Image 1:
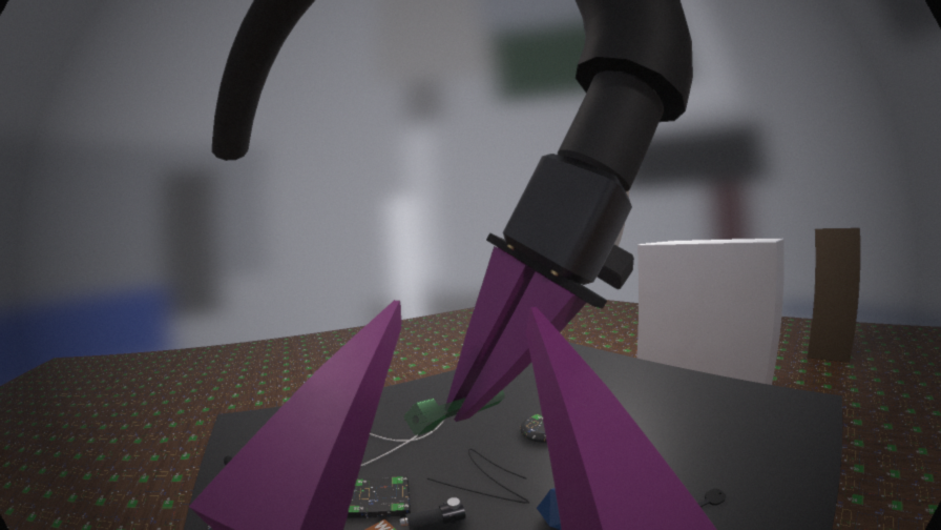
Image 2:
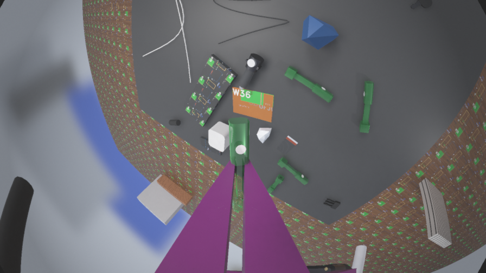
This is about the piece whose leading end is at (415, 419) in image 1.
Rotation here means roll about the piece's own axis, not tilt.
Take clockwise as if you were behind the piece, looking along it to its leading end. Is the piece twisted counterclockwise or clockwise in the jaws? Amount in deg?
11 degrees counterclockwise

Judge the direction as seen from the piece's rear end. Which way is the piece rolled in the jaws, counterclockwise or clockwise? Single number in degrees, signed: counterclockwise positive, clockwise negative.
11

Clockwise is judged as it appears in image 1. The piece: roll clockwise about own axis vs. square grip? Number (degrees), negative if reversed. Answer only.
11

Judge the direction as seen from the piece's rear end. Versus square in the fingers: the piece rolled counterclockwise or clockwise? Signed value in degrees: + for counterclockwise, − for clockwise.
11
